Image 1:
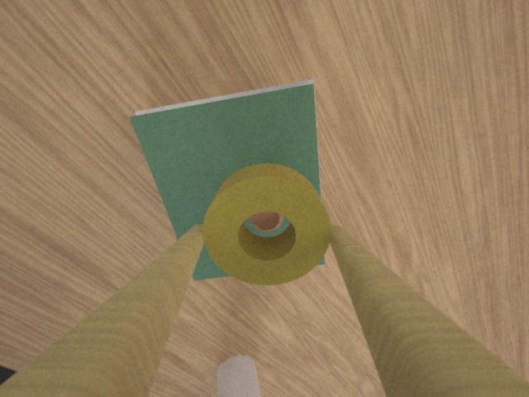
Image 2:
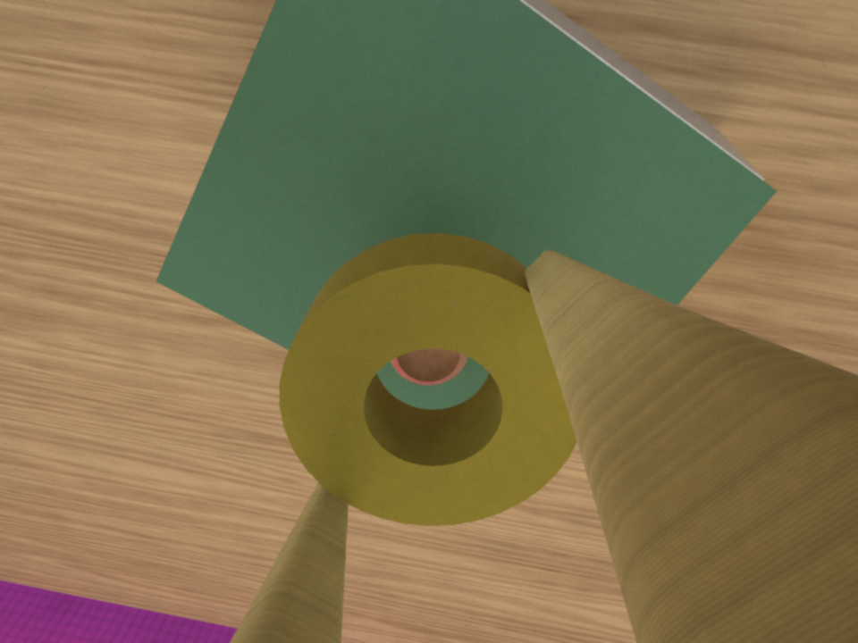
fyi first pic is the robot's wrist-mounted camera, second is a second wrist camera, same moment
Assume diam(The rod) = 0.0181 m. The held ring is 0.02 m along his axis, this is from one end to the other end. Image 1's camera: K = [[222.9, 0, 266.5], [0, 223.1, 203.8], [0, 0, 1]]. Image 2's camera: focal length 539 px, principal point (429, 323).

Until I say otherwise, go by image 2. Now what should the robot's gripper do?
It's lined up and straight, so guide it straight on.
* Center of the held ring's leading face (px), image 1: (267, 216)
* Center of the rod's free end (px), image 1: (266, 218)
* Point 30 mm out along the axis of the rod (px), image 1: (266, 253)
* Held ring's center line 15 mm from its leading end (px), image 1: (267, 231)
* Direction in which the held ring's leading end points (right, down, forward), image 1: [0.00, -0.42, 0.91]
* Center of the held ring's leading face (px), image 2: (433, 359)
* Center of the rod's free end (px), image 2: (428, 354)
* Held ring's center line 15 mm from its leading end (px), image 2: (433, 395)
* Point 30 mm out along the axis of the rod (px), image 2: (427, 436)
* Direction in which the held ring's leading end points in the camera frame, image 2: [0.00, -0.41, 0.91]
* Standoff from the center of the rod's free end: 0.2 mm
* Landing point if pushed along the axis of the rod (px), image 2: (433, 359)
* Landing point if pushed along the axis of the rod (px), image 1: (267, 216)

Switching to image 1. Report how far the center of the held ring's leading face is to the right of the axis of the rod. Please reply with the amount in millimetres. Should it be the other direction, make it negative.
0.3
